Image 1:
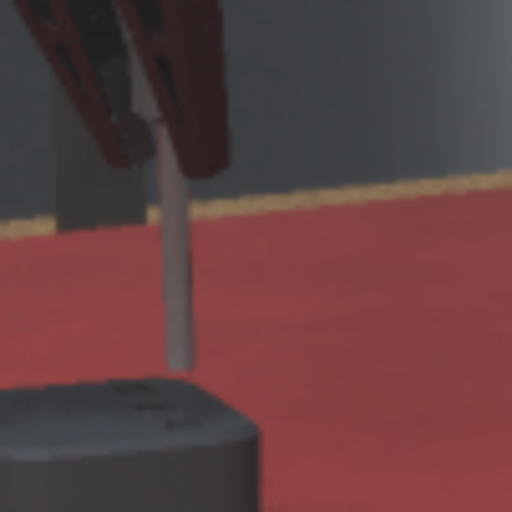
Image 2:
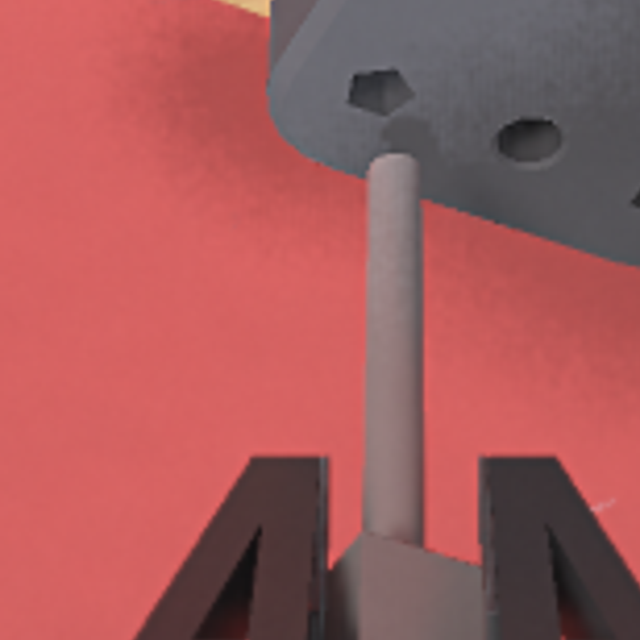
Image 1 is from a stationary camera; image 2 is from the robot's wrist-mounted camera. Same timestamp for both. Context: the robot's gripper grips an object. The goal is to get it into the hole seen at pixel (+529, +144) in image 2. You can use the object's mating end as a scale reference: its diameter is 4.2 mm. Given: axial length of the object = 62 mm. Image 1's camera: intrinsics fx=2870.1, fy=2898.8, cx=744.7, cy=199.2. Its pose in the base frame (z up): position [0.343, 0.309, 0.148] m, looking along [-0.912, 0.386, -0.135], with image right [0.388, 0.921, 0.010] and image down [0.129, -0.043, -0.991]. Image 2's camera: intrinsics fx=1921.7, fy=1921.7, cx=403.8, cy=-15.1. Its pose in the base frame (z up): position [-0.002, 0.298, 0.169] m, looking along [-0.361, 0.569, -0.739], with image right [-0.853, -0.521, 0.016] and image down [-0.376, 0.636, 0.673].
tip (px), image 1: [181, 369]
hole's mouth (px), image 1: [156, 406]
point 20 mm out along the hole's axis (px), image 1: [154, 270]
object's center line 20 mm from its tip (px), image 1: [175, 230]
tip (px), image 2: [395, 171]
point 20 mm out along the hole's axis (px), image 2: [546, 340]
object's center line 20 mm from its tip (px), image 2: [394, 375]
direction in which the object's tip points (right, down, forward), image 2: [0.00, -0.64, 0.77]
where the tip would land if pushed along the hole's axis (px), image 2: [394, 99]
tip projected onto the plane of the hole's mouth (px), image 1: [182, 422]
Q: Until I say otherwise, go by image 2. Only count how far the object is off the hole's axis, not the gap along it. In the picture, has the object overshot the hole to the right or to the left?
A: It has overshot to the left.
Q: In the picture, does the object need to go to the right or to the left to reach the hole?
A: It needs to go to the right.
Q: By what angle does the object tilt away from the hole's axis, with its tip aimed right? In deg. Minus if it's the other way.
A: 1
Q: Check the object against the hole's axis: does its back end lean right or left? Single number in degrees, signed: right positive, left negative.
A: -1
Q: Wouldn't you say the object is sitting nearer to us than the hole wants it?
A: Yes
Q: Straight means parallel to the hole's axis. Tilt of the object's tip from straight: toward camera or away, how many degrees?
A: Away, 3°
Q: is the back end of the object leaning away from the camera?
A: no
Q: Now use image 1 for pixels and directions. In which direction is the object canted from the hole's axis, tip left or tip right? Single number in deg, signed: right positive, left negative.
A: 1
